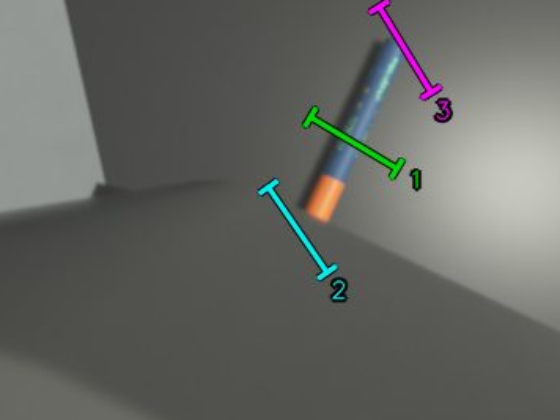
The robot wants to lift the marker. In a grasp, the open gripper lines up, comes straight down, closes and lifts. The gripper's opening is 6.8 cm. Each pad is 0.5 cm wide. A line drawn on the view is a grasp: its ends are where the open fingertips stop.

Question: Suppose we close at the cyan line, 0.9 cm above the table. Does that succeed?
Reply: No.
